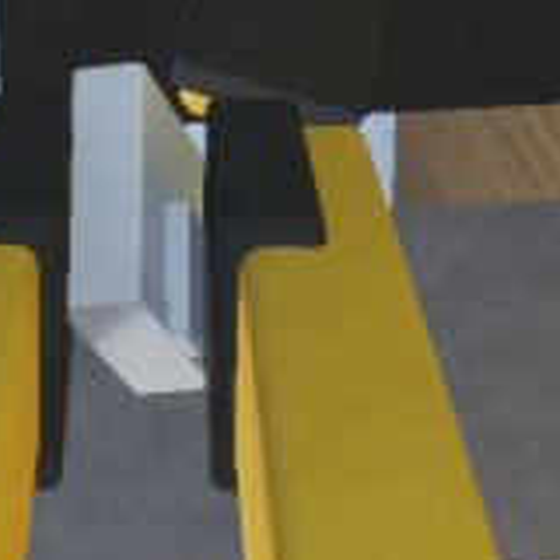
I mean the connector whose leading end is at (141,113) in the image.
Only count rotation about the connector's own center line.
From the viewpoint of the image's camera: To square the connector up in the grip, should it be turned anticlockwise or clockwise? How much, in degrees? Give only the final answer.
17° clockwise
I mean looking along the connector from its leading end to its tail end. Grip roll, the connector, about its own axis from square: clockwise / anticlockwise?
Clockwise
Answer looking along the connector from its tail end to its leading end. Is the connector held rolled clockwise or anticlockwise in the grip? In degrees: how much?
17° anticlockwise
